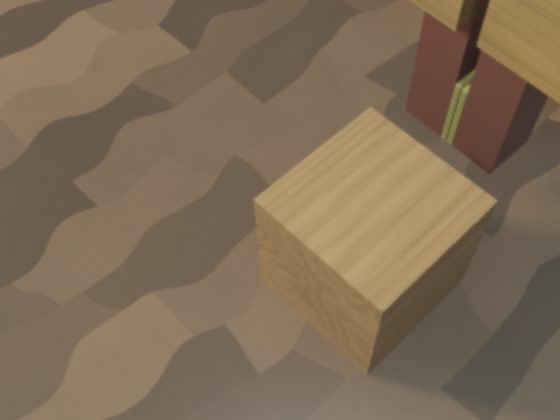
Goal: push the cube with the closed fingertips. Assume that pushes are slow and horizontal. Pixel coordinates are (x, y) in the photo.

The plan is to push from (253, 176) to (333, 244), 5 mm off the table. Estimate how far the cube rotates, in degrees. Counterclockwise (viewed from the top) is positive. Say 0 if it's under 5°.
0
